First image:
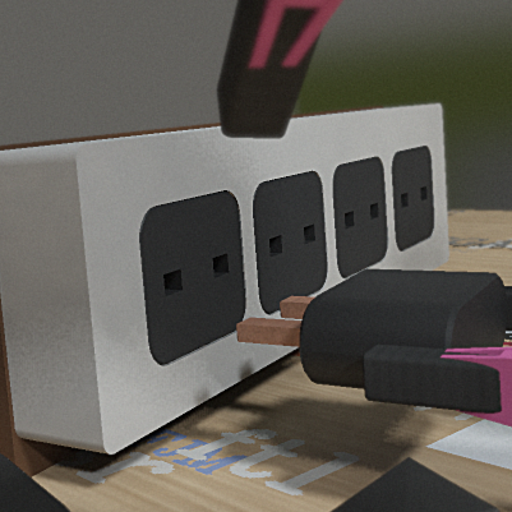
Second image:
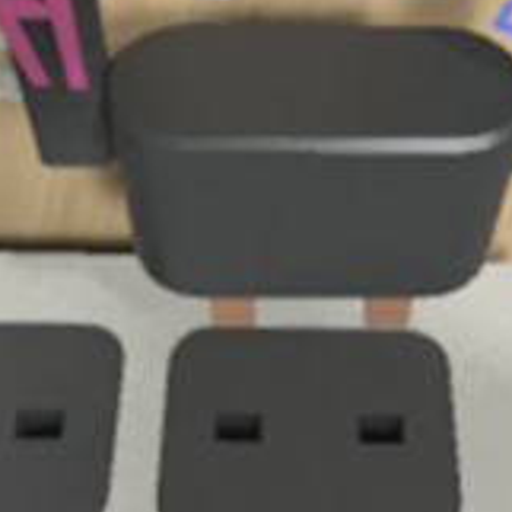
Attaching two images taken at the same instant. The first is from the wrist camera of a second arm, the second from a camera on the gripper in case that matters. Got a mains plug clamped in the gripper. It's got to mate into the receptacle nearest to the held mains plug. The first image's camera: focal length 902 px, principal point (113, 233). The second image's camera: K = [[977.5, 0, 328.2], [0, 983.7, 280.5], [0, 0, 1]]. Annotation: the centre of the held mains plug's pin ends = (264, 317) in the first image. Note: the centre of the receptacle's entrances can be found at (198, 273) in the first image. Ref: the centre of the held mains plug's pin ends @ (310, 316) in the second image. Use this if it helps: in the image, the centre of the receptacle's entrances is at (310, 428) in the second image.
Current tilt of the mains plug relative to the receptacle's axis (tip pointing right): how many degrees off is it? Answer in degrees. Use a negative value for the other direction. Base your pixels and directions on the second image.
1.1
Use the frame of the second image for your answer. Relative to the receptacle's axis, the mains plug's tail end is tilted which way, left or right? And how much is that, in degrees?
1.1 degrees left
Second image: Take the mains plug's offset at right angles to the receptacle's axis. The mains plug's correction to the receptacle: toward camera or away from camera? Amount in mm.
Toward camera, 10 mm.
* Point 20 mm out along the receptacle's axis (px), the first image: (273, 275)
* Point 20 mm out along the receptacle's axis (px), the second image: (315, 367)
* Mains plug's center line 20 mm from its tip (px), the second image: (313, 235)
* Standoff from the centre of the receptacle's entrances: 17 mm
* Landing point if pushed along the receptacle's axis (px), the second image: (306, 370)
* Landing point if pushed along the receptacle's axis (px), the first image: (202, 313)
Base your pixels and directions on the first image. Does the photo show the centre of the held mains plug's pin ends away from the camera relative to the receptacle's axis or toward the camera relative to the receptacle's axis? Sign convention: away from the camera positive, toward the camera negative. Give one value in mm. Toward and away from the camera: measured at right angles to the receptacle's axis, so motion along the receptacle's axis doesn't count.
3
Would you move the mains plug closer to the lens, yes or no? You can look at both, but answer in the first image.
Yes
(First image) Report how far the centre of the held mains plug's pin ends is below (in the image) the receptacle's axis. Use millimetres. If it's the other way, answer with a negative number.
10
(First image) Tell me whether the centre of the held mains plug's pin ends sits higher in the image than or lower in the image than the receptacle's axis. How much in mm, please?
10 mm lower
